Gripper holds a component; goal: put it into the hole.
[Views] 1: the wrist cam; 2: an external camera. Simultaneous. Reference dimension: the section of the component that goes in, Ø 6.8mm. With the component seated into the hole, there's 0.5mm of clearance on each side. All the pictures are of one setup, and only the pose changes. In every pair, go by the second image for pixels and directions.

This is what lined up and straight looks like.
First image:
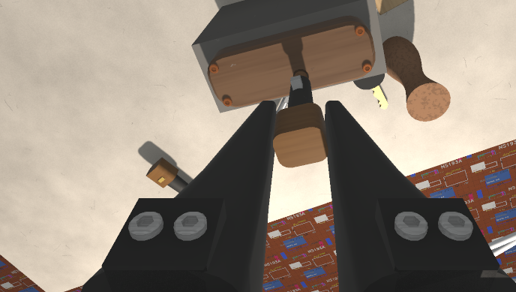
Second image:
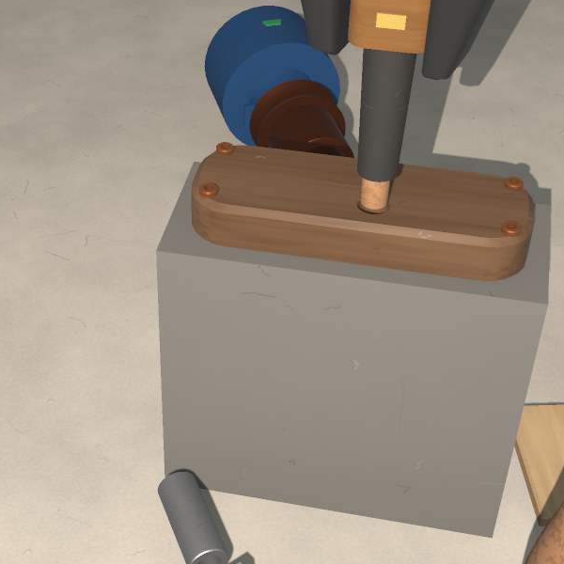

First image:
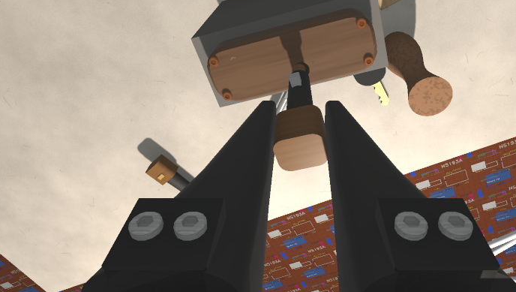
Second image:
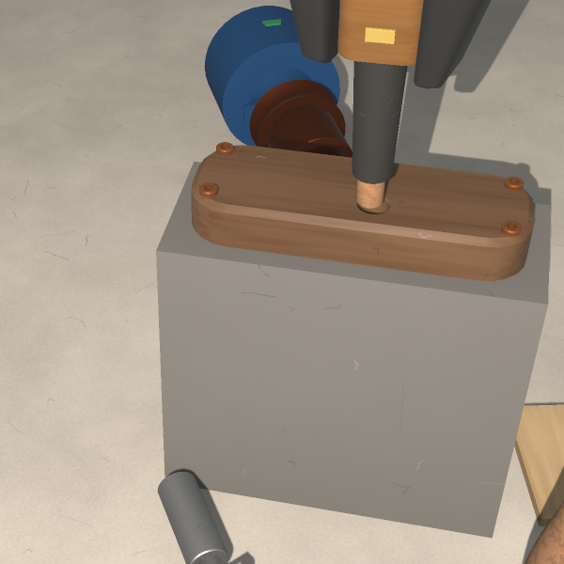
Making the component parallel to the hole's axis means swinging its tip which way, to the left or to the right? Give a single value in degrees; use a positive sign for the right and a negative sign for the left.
-1

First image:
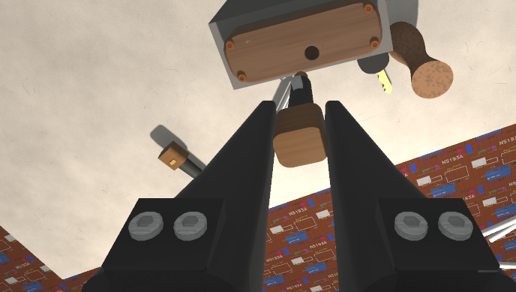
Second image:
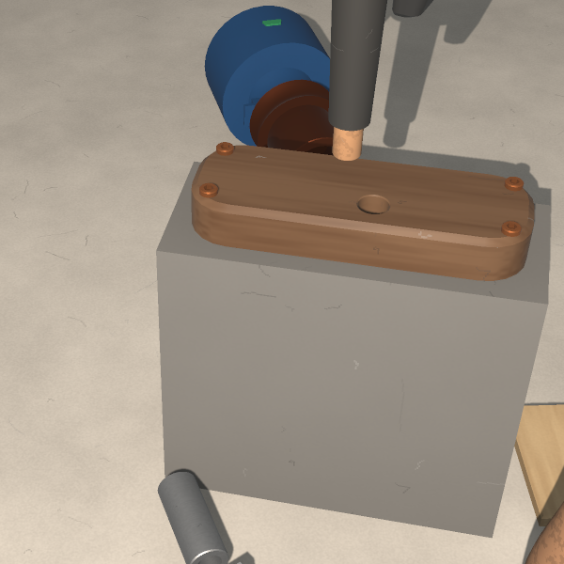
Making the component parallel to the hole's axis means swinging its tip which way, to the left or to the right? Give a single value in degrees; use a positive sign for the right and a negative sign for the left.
0

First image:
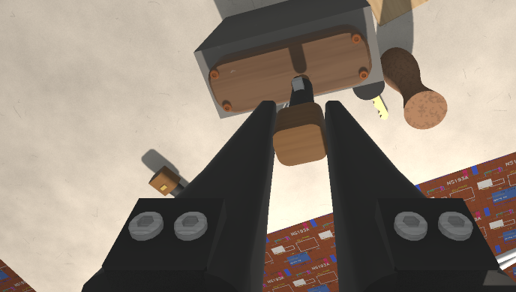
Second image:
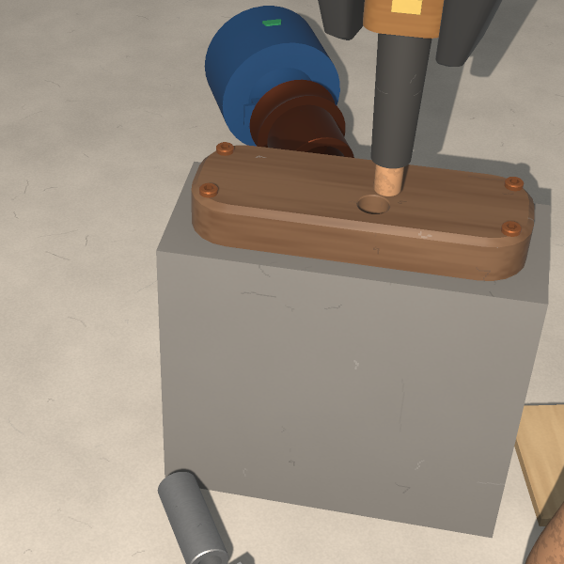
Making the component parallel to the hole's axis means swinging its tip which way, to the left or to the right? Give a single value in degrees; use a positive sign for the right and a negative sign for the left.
0
